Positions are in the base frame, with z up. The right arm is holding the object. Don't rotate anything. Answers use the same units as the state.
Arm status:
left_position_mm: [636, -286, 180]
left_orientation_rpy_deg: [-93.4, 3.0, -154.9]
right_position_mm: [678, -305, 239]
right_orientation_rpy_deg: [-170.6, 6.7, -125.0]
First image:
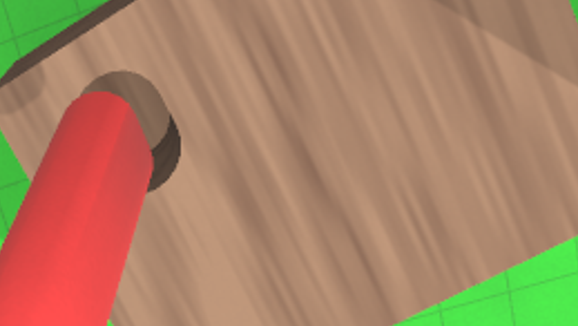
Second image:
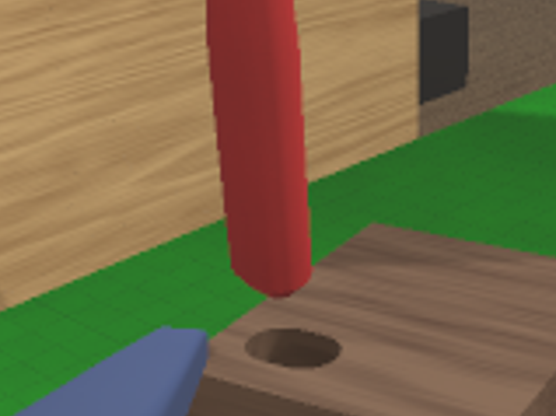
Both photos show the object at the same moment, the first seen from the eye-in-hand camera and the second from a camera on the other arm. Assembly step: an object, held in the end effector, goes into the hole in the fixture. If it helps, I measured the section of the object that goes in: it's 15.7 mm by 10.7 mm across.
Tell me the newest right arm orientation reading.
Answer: [-170.6, 6.7, -125.0]
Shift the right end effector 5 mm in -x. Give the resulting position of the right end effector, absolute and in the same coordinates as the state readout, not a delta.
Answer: [673, -305, 239]
